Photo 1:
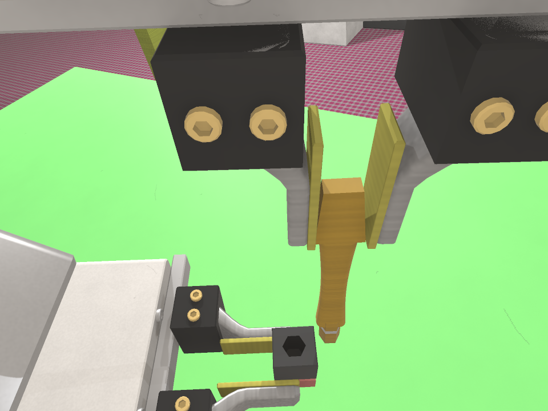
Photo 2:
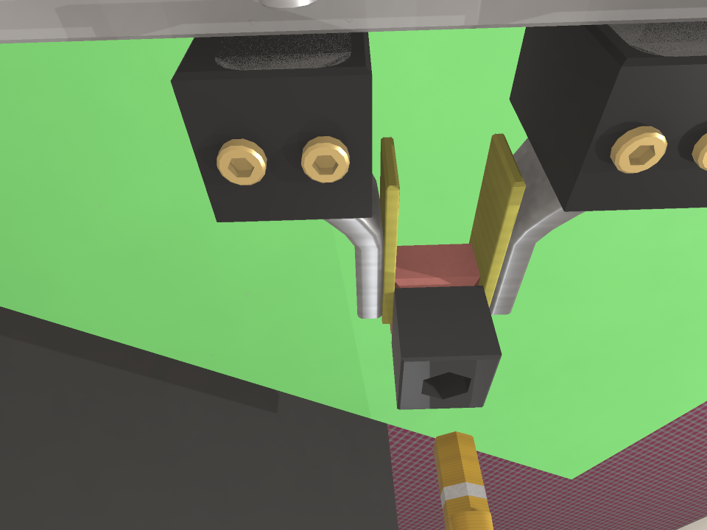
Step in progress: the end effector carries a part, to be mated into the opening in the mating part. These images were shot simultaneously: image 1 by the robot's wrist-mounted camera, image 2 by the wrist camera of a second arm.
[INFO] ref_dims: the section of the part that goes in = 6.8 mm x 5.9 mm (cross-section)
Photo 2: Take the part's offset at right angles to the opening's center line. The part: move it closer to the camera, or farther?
Closer
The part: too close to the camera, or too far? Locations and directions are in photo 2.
Too far
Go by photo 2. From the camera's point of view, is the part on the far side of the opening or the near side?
The far side
